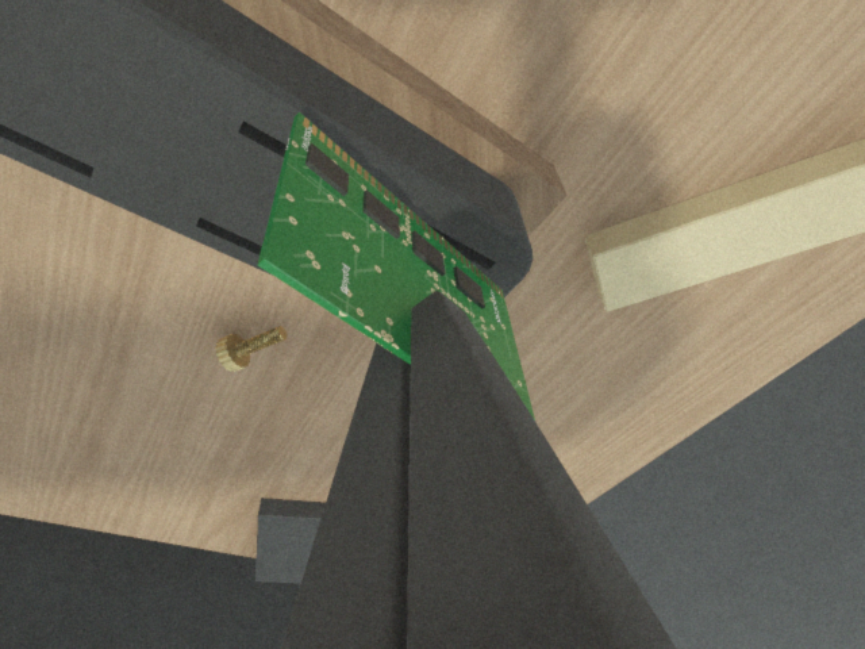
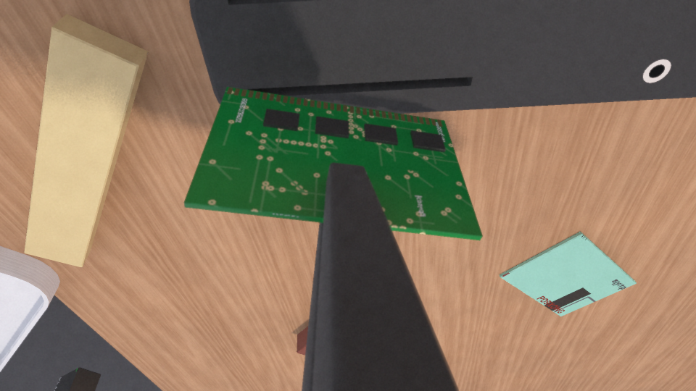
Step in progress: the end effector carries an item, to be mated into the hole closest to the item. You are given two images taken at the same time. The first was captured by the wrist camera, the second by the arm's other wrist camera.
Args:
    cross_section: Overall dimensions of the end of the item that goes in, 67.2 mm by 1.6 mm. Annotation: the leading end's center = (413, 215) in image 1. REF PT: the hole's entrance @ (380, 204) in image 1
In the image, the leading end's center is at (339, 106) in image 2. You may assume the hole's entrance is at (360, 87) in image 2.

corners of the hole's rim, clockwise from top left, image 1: (243, 120), (496, 262), (488, 270), (237, 132)
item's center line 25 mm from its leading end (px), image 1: (419, 284)
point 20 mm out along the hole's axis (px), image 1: (379, 254)
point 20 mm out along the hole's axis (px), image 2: (365, 124)
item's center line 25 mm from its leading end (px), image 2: (340, 157)
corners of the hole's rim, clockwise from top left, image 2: (247, 89), (472, 76), (470, 85), (249, 97)
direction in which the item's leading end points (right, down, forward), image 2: [-0.02, -0.70, 0.72]
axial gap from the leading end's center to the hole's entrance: 4.1 mm
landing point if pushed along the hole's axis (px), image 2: (339, 99)
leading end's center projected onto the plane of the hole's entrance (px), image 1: (412, 206)

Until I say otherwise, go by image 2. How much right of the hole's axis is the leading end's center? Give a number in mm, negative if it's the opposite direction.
-7.0

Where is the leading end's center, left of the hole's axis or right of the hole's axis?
left

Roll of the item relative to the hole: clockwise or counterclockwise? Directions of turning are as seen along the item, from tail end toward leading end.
clockwise

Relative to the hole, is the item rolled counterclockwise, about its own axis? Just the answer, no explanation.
no

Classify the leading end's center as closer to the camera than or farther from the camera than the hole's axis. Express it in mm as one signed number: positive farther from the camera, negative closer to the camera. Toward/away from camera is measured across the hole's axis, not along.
+3.3

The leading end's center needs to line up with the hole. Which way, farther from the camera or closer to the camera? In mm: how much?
closer, 3.3 mm

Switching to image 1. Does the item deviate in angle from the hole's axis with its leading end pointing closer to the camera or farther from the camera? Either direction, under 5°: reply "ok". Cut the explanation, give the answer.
ok
